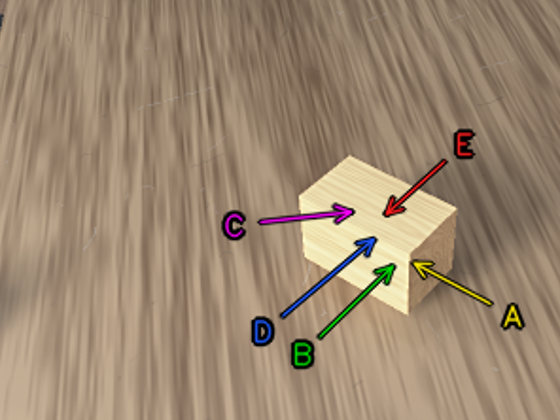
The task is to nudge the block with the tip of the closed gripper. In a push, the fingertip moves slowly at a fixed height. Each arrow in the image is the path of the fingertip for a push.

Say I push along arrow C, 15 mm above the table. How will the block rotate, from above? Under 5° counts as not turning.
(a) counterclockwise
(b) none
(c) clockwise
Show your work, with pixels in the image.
The push goes from [260, 222] to [350, 212].
In the image, it goes mostly right.
The center of mass is at [377, 233].
The push's line passes above the center of mass.
Pushing right, above the center of mass, turns it clockwise.
Answer: c
